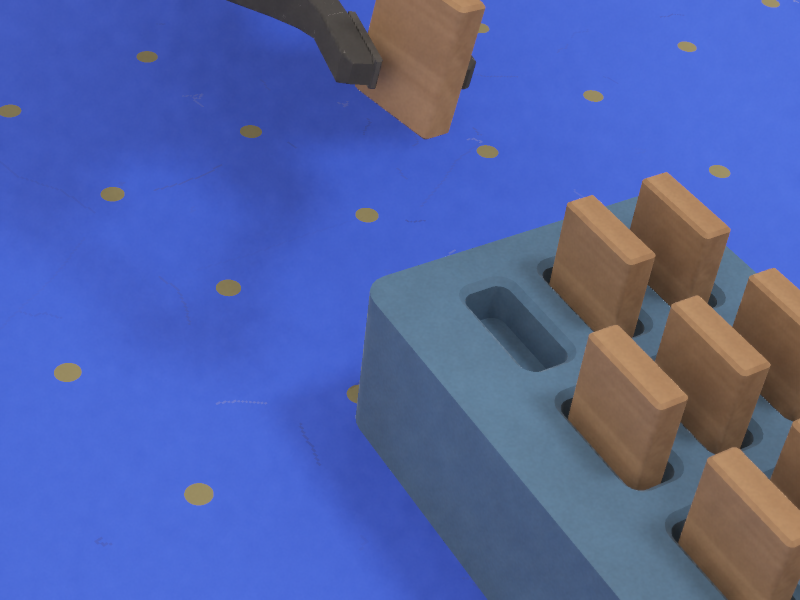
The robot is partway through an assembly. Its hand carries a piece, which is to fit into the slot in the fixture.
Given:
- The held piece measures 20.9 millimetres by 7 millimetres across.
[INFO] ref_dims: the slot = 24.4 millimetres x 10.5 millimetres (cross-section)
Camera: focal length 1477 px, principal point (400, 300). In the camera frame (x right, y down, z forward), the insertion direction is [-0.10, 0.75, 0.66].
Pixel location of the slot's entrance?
(516, 322)
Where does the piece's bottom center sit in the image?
(400, 111)
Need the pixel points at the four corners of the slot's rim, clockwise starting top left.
(460, 292), (504, 277), (574, 353), (530, 370)
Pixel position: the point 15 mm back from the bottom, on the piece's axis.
(419, 42)
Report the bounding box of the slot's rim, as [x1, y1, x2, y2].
[460, 277, 574, 370]
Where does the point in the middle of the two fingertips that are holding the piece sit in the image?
(409, 76)
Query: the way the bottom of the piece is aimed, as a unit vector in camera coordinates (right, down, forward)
[-0.23, 0.78, 0.59]
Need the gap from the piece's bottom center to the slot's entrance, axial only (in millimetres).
31
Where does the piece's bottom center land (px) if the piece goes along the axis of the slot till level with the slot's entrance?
(385, 237)
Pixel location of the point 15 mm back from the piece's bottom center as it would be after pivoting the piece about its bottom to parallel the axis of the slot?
(408, 44)
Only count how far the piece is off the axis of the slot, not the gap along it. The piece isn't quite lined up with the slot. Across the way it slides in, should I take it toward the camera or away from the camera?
toward
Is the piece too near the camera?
No
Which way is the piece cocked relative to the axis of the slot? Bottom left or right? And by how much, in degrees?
7° left
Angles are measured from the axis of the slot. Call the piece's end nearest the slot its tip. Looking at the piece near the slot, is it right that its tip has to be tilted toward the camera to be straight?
No
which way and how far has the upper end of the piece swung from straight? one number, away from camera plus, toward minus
+5°
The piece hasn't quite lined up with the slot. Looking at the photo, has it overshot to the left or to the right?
It has overshot to the left.
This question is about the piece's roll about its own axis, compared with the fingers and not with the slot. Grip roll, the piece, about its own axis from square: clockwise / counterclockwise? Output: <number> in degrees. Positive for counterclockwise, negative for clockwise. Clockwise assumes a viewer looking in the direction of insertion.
+25
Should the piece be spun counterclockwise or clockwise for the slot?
Clockwise
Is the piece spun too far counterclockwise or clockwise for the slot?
Counterclockwise
